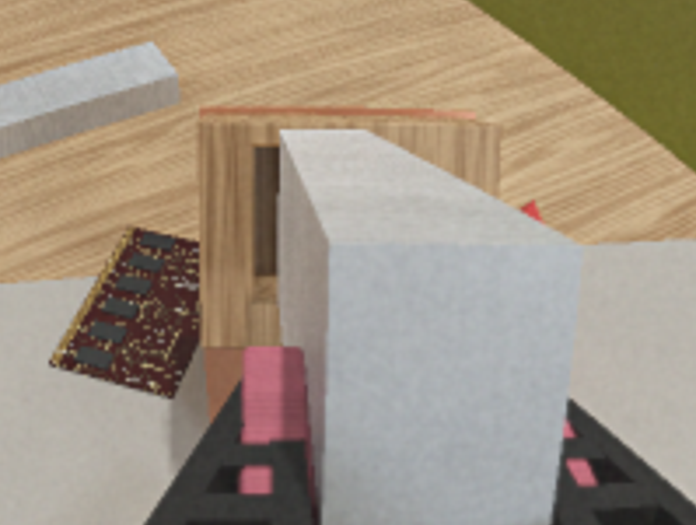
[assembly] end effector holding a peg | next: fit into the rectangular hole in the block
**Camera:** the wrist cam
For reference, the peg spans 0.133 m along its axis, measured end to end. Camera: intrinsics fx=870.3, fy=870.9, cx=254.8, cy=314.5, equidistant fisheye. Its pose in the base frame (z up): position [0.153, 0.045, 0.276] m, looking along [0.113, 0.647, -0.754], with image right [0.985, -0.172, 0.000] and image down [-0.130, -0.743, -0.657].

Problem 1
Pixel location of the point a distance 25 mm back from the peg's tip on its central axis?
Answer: (330, 237)

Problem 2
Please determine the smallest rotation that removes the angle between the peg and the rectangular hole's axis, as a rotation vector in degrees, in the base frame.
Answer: [0, 0, 0]

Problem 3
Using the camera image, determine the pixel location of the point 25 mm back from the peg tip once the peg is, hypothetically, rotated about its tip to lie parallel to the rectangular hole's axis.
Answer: (330, 237)

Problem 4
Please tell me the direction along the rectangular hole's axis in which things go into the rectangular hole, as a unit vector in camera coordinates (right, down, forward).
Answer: [0.00, -0.27, 0.96]

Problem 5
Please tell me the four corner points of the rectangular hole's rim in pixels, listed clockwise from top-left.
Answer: (253, 147), (332, 148), (329, 300), (253, 300)

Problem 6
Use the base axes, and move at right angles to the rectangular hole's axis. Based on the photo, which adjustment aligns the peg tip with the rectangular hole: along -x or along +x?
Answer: -x

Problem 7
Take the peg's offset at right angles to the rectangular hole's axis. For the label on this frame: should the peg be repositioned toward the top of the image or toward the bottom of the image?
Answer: Bottom

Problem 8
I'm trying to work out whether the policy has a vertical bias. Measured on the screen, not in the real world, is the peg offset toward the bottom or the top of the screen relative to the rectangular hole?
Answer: Top

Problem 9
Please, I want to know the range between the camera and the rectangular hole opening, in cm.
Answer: 22.6 cm

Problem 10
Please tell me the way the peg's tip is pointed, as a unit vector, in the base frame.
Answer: [0.14, 0.82, -0.55]

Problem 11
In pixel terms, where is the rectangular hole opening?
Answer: (292, 225)

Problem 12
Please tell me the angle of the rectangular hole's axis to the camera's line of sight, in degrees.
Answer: 10.1

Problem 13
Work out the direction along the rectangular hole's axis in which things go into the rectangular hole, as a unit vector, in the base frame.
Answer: [0.14, 0.82, -0.55]

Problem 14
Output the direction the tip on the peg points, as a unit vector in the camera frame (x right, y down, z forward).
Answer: [0.00, -0.27, 0.96]

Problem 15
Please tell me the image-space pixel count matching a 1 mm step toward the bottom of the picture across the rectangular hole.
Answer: 3.8

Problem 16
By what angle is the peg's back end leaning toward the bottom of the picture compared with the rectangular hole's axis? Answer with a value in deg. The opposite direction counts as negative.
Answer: 0.0

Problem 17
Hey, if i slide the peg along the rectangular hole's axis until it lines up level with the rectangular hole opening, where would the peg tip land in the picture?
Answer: (312, 198)

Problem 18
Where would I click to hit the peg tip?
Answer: (321, 216)
